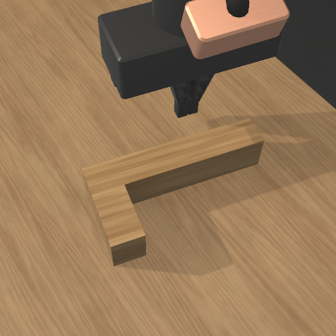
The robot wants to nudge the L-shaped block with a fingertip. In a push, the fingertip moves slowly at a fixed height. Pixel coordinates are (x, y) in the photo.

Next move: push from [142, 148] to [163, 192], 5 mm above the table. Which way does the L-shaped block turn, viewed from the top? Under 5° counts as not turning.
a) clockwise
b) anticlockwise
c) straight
c
